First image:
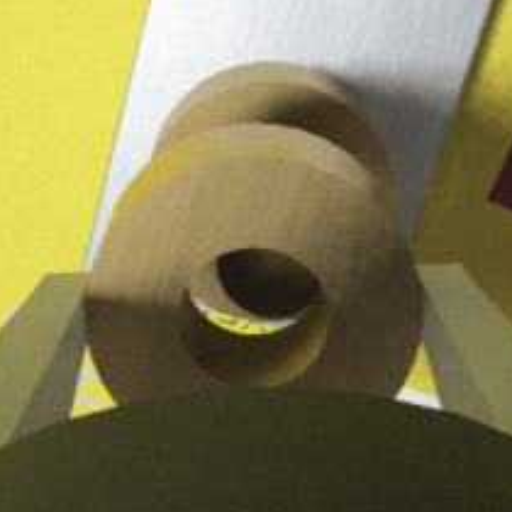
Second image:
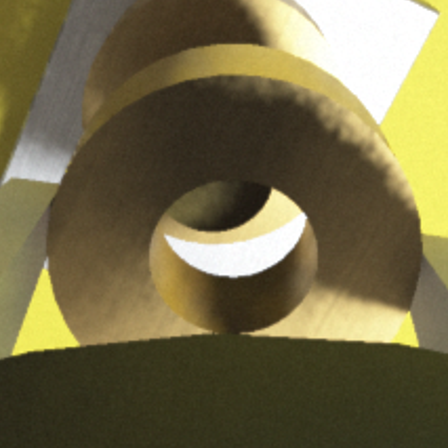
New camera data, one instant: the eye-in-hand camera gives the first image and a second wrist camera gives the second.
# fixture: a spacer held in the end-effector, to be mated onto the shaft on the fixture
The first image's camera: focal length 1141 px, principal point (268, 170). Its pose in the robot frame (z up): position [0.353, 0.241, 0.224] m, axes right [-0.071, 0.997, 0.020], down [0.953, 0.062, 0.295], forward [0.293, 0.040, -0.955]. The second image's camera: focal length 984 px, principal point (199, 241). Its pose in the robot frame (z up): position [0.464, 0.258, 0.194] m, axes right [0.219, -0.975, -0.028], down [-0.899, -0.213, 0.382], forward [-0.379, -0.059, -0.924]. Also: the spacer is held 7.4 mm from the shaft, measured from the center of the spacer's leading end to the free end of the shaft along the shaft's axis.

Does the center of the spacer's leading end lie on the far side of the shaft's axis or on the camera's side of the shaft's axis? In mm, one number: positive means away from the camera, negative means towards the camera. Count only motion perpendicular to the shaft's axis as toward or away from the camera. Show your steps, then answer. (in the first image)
The first image: leading end at (253, 271), shaft at (274, 264)
The second image: leading end at (232, 208), shaft at (212, 174)
Let g be the gap along the axis, d the offset away from the first image's camera, and s the offset to the right in the first image
s ≈ -3.1 mm
In the first image it looks 0.7 mm out along the axis: 0.37 g + 0.93 d + 0.02 s = 0.7
In the second image it looks 4.6 mm out along the axis: 0.32 g - 0.95 d - 0.06 s = 4.6
Solving: g = 7.4 mm, d = -2.1 mm
Answer: -2.1

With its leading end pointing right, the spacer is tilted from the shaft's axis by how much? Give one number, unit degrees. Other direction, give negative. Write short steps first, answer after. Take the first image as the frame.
Leading end at (253, 271)
10 mm back along its center line: (254, 297)
If it were straight, that would be at (254, 298)
The difference has a component of 0.5 px left
At about 7.09 px/mm, that's 0.5 / 7.09 = 0.1 mm
Its rear end leans asin(0.1 / 10) = 1° that way, so its leading end points right
Answer: 1
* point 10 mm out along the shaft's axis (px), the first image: (275, 290)
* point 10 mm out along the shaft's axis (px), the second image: (211, 198)
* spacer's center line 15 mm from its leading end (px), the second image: (233, 251)
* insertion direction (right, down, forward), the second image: [0.03, -0.38, 0.92]
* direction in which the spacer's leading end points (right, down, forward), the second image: [0.02, -0.39, 0.92]
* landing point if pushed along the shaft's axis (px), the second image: (232, 190)
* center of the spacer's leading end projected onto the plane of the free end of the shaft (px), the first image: (253, 253)

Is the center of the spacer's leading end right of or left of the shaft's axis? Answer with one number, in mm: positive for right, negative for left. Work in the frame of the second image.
2.9

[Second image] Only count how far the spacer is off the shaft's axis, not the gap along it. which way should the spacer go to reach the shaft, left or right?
left
